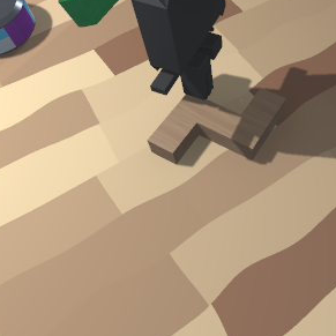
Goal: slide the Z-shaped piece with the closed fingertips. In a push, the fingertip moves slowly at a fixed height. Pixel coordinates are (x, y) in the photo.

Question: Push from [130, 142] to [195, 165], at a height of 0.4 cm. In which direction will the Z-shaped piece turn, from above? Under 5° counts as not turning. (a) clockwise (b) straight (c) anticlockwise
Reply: c
